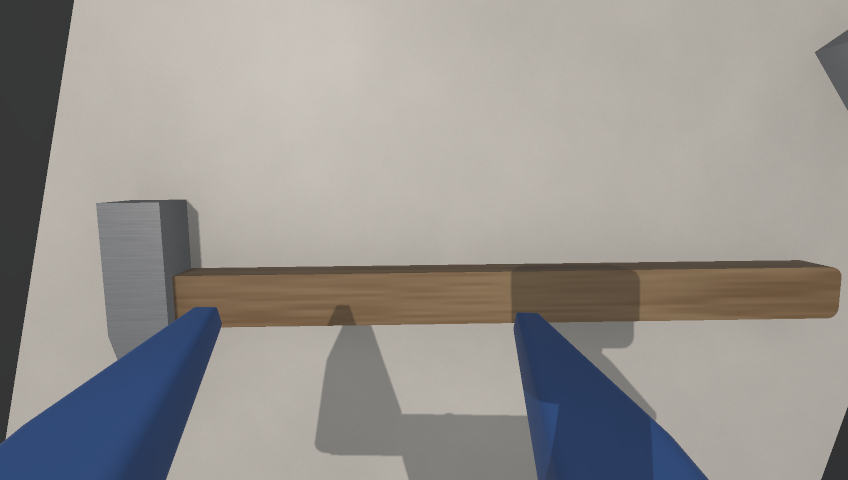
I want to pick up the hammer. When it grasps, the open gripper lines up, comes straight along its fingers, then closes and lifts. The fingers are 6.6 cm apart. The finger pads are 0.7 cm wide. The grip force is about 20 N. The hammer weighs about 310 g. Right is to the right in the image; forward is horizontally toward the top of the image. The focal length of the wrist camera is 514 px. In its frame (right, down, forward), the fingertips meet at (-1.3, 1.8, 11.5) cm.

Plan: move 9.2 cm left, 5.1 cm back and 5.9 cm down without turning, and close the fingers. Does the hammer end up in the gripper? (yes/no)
no
